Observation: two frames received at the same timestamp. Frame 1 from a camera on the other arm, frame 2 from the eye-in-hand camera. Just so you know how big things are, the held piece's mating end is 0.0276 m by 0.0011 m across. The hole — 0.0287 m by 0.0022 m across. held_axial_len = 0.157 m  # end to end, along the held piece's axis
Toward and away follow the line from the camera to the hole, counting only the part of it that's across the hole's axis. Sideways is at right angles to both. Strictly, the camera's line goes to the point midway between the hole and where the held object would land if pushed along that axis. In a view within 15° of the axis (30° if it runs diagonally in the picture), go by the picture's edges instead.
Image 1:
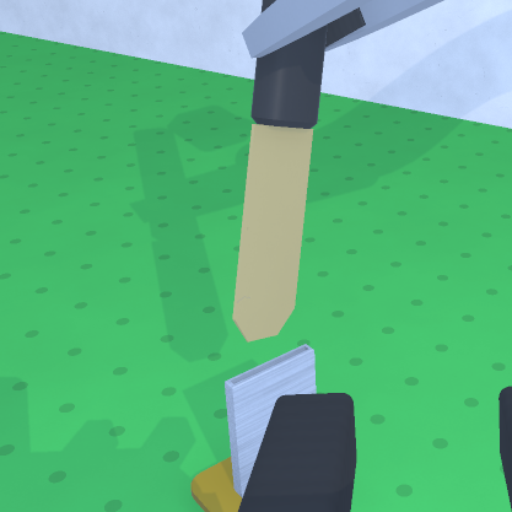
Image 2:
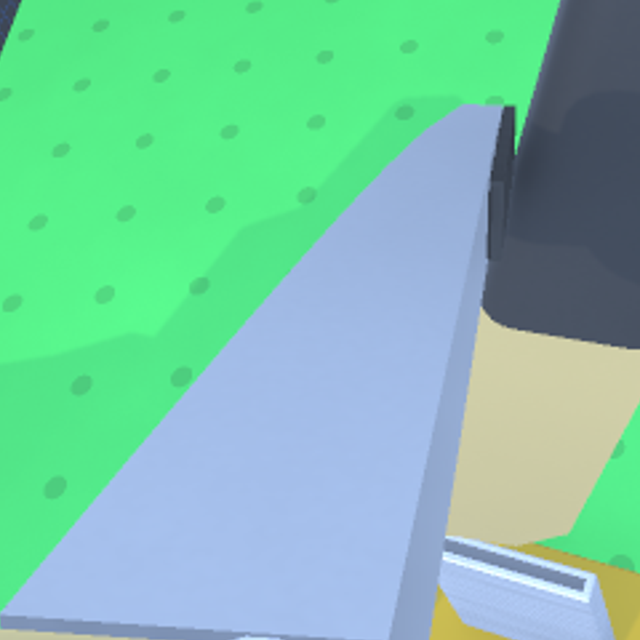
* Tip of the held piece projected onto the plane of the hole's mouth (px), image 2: (488, 562)
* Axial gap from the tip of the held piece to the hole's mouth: 12 mm

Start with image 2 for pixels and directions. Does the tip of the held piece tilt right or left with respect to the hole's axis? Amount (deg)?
Left, 19.7°
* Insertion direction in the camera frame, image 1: [-0.01, 0.92, 0.39]
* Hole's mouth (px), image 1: (270, 364)
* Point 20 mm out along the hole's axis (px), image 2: (485, 520)

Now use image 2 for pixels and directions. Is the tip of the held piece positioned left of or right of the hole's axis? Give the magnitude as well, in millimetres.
Left, 3 mm

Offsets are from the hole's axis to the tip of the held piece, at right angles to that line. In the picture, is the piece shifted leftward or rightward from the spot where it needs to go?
It's shifted leftward.
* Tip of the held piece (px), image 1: (262, 338)
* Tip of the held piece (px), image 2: (476, 538)
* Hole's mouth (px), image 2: (505, 562)
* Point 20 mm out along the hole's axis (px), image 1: (267, 311)
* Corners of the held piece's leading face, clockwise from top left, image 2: (436, 530), (516, 542), (516, 546), (435, 533)

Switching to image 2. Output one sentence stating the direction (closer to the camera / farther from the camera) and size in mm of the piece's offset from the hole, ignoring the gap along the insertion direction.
The piece is 1 mm farther from the camera.

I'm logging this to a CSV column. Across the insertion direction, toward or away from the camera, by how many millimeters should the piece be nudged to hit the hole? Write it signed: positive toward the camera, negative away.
1
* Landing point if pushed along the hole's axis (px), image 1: (264, 369)
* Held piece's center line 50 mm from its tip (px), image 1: (278, 181)
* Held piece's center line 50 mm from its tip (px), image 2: (539, 380)
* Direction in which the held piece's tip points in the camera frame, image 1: [-0.11, 0.99, 0.06]

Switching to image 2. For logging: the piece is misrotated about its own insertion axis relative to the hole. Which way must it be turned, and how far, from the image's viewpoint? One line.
clockwise 14.3 degrees

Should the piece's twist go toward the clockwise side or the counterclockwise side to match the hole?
clockwise
